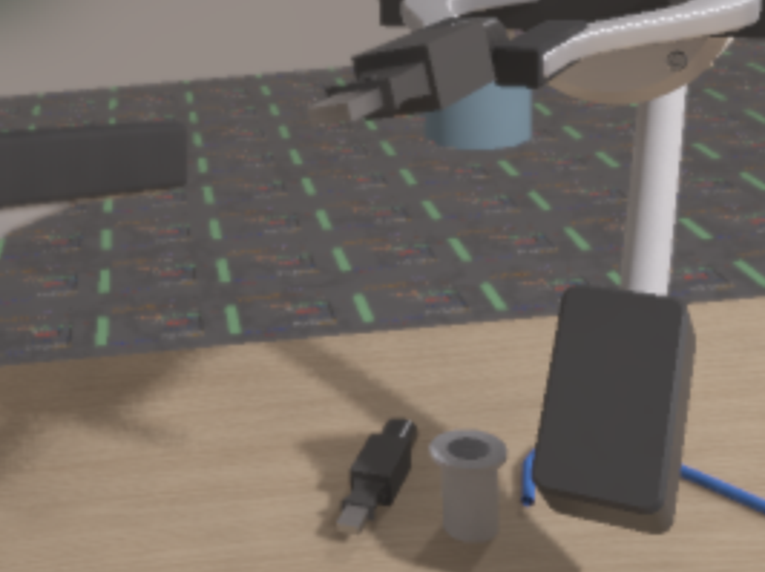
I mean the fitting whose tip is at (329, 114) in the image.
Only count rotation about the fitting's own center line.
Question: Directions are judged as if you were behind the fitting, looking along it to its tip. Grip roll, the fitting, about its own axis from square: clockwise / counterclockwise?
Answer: clockwise

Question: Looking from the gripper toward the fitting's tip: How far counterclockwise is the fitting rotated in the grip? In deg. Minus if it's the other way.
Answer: -12

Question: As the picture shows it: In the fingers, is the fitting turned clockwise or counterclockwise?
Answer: counterclockwise

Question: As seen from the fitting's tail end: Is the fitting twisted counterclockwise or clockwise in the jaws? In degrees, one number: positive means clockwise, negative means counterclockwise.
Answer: 12
